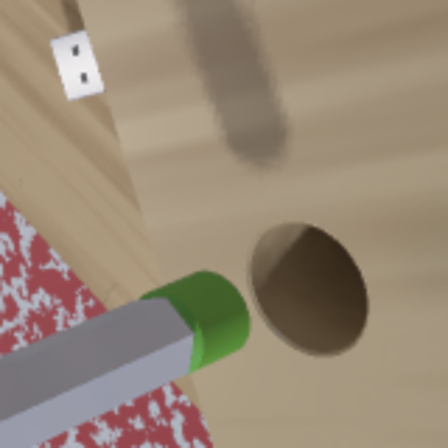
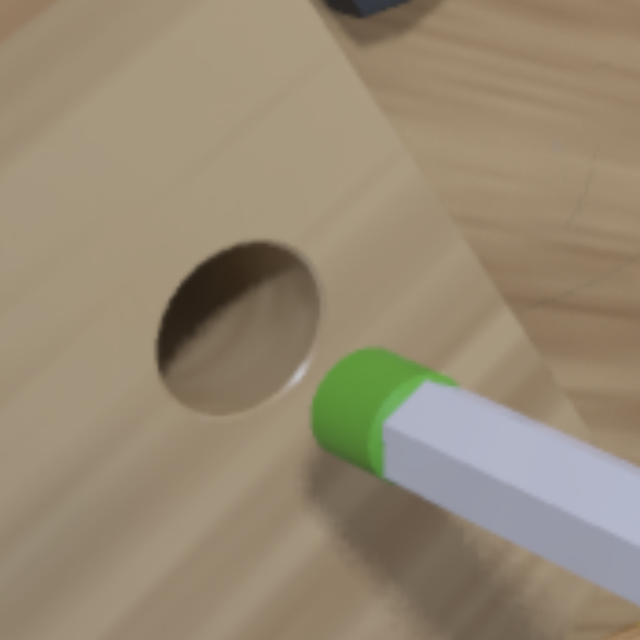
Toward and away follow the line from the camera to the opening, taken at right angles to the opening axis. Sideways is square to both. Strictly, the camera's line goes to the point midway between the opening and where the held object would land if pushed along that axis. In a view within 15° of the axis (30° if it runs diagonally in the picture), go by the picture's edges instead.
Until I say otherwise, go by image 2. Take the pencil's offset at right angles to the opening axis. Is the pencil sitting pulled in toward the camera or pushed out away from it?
Pushed out away from the camera, 1.4 mm.
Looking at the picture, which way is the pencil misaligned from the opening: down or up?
Down
